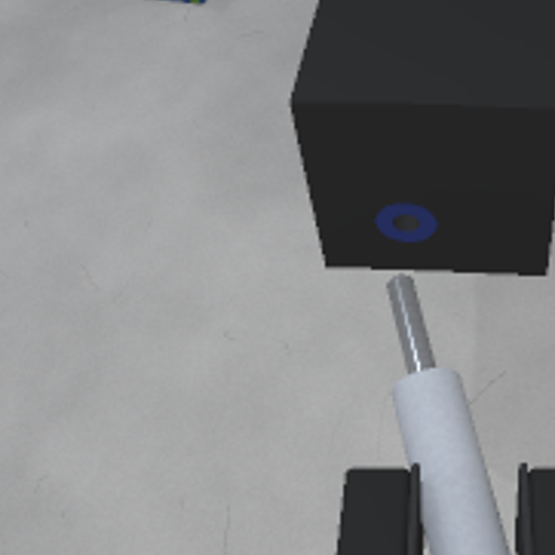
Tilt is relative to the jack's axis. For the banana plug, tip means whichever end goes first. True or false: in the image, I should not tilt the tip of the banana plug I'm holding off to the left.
True
